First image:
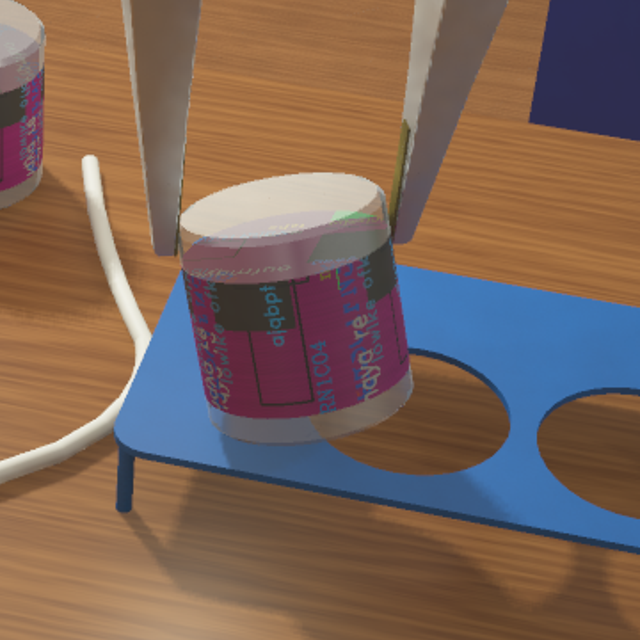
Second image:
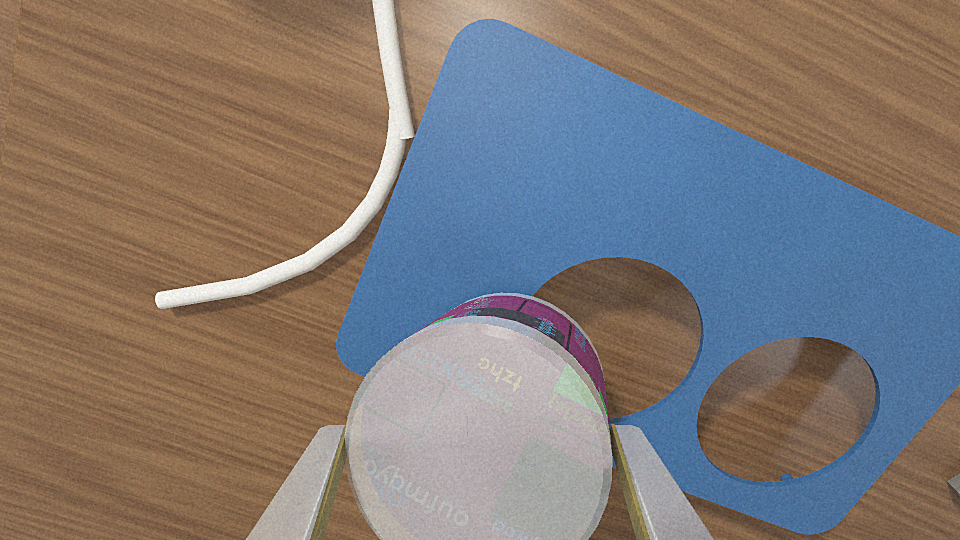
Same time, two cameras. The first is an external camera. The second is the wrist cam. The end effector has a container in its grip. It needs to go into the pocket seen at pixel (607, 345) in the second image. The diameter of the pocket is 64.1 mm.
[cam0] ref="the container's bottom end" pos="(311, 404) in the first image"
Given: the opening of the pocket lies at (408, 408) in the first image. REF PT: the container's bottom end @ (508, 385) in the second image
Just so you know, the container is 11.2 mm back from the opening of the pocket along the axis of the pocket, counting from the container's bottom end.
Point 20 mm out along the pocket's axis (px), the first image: (416, 356)
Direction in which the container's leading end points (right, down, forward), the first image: [0.16, 0.93, 0.32]
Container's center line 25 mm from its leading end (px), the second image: (496, 409)
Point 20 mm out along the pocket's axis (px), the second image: (620, 377)
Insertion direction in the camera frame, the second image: [0.00, -0.38, 0.92]
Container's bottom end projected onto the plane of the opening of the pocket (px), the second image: (506, 367)
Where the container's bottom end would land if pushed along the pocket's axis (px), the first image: (308, 433)
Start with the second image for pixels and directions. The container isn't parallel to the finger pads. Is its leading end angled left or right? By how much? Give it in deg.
10.1 deg right
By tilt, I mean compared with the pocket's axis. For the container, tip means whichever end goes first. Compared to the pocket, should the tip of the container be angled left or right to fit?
Left.
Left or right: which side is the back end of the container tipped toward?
Left
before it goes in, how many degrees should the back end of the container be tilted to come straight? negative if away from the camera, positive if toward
-19.8°
